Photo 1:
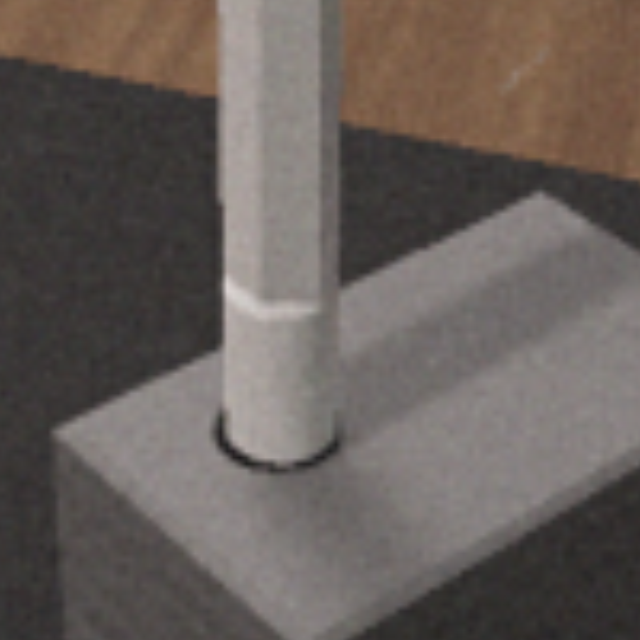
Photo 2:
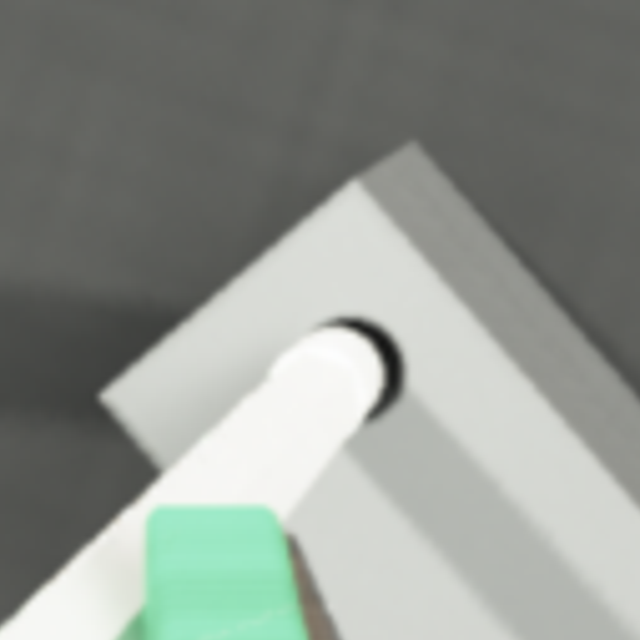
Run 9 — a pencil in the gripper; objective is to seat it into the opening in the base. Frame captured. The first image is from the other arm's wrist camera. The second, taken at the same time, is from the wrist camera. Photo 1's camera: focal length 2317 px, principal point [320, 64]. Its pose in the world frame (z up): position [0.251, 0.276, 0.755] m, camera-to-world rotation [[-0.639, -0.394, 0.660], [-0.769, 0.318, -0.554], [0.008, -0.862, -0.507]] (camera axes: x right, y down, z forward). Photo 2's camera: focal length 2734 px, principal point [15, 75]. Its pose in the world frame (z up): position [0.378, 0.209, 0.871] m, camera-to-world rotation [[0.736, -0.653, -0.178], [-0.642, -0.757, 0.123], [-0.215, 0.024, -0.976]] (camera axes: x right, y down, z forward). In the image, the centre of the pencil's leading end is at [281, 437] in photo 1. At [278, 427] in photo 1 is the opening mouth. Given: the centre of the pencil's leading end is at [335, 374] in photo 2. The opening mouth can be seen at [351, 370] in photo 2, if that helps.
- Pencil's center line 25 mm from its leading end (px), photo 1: [281, 116]
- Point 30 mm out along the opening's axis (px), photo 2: [309, 428]
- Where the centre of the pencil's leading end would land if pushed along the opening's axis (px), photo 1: [281, 439]
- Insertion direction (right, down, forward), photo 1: [-0.01, 0.86, 0.51]
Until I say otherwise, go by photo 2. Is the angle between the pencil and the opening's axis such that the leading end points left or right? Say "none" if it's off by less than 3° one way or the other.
none
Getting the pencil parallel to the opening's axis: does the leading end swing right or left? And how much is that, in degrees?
Left, 0.9°
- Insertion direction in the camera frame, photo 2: [0.22, -0.02, 0.98]
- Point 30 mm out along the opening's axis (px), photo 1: [277, 33]
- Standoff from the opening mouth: 0 mm
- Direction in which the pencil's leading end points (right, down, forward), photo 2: [0.23, -0.02, 0.97]
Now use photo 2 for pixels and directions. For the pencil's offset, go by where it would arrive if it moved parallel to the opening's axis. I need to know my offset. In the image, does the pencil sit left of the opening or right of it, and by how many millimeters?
Left of it, 1 mm
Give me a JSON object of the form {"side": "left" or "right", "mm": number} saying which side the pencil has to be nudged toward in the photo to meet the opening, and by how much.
{"side": "right", "mm": 1}
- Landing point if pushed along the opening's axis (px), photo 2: [336, 373]
